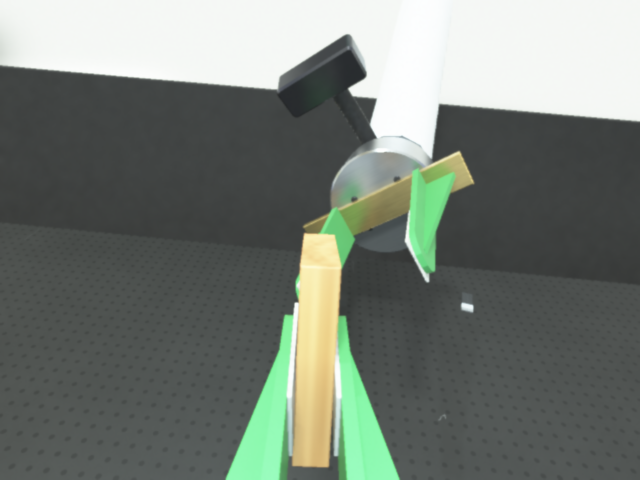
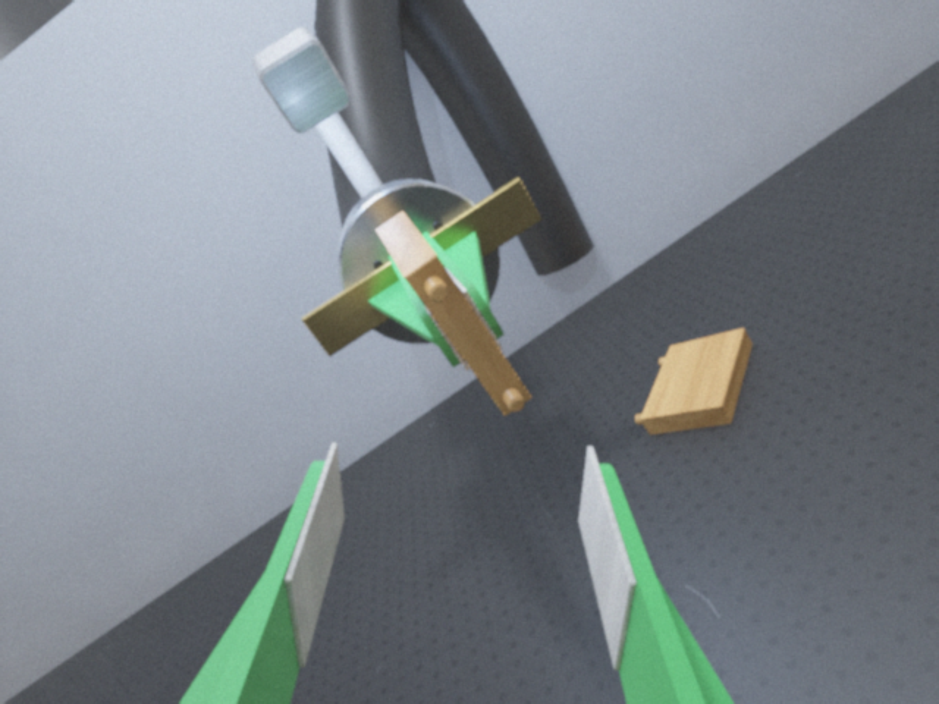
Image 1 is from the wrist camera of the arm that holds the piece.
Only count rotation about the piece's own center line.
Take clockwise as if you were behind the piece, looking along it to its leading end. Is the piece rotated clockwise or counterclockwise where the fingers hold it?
clockwise
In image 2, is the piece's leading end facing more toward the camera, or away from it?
toward
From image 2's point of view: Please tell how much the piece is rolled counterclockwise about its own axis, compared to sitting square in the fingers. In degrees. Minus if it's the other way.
2
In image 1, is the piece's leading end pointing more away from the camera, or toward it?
away
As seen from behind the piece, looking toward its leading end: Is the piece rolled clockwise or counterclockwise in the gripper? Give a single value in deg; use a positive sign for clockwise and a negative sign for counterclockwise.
2
